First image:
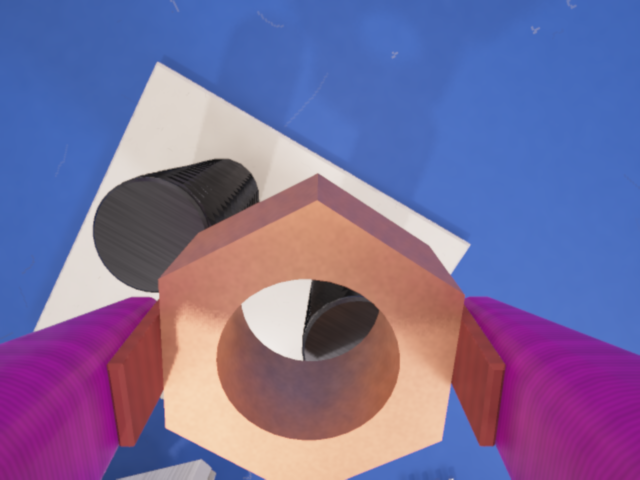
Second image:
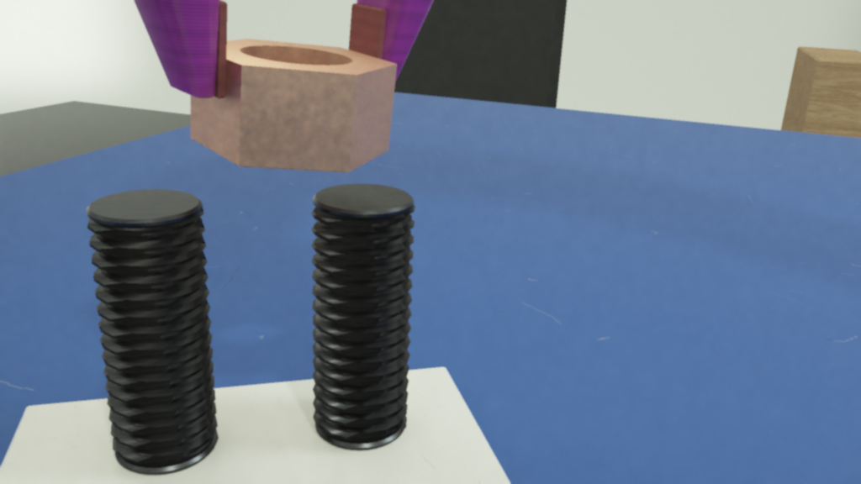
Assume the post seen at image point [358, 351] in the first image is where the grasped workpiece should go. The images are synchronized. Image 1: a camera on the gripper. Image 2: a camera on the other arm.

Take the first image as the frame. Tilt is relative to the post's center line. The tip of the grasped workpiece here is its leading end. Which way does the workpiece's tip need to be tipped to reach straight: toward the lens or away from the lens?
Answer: Away from the lens, by 4.1°.
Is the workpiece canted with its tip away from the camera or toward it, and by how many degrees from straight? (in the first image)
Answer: Tip toward the camera, 4.1°
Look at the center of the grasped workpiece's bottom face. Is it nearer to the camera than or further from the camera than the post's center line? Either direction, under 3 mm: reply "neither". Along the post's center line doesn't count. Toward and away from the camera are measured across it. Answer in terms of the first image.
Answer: nearer
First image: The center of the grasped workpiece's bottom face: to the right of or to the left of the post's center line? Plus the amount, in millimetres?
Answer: left, 8.8 mm
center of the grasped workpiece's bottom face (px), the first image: (311, 299)
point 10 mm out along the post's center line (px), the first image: (361, 377)
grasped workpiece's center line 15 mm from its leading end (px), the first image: (309, 343)
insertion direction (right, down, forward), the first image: [0.03, -0.23, 0.97]
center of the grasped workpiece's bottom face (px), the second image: (292, 145)
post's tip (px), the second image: (363, 196)
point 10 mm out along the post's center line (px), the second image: (364, 153)
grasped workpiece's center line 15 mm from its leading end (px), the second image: (295, 79)
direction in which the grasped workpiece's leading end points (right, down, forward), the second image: [-0.12, 0.92, 0.36]
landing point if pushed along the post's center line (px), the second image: (293, 188)
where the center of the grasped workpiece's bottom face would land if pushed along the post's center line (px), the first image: (313, 281)
